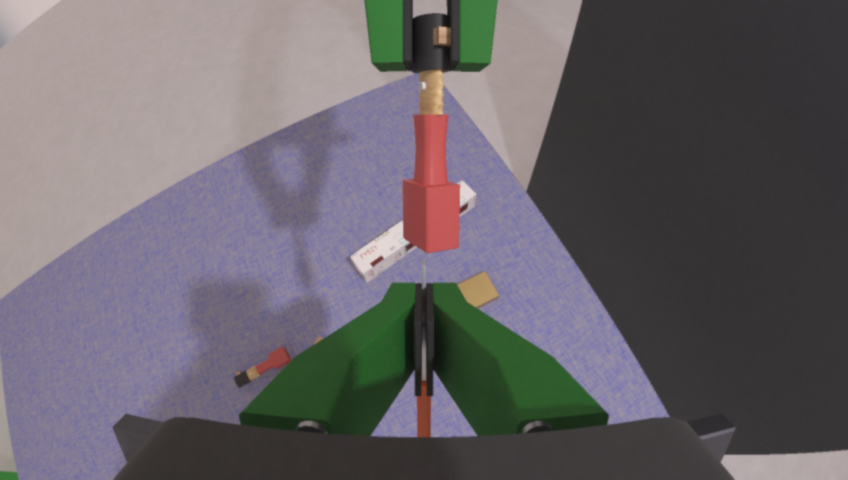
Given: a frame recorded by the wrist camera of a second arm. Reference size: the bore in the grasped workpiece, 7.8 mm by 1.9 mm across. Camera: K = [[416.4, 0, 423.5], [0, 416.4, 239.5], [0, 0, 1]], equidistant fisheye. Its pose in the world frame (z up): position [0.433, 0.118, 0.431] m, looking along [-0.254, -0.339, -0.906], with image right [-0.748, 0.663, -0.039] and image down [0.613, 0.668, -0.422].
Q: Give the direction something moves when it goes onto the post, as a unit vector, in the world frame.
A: [0.51, 0.54, -0.67]
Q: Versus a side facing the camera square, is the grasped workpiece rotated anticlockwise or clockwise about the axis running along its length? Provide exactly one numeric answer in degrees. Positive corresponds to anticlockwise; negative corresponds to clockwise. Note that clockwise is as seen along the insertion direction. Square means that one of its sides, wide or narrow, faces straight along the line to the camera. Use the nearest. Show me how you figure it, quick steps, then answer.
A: Across its leading end, its midline runs from (413, 245) to (445, 240)
Square to the camera, that would run from (412, 243) to (448, 243)
So it's rolled about 28° anticlockwise
Answer: 28
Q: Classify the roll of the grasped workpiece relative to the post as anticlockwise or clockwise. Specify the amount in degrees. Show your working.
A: Across its leading end, its midline runs from (413, 245) to (445, 240)
Matched to the post, that would run from (412, 243) to (448, 243)
So it's rolled about 27° anticlockwise
Answer: Anticlockwise, 27°
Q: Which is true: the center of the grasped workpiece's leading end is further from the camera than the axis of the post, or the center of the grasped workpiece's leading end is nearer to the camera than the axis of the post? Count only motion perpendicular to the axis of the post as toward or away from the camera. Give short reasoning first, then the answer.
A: Leading end at (430, 243), post at (423, 261)
Gap along the axis ≈ 9.0 mm
Pushed straight on, it lands at (430, 270)
Its miss has a component of 8.4 px nearer to the camera
Scale that way ≈ 1.07 px/mm
Offset = 8.4 / 1.07 = 7.9 mm
Answer: Nearer
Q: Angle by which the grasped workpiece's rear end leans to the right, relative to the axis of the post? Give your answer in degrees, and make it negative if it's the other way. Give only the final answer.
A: 0
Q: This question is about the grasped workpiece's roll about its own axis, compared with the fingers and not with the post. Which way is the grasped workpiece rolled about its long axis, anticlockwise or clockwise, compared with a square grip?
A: Anticlockwise
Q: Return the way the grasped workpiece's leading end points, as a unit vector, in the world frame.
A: [0.51, 0.54, -0.67]
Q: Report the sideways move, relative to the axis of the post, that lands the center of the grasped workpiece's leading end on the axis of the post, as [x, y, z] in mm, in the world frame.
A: [-1.9, -5.3, -5.7]
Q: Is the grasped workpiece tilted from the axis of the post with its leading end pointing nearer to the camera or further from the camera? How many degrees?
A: 0°
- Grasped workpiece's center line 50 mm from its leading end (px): (430, 79)
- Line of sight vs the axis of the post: 70°
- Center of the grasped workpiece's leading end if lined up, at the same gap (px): (423, 236)
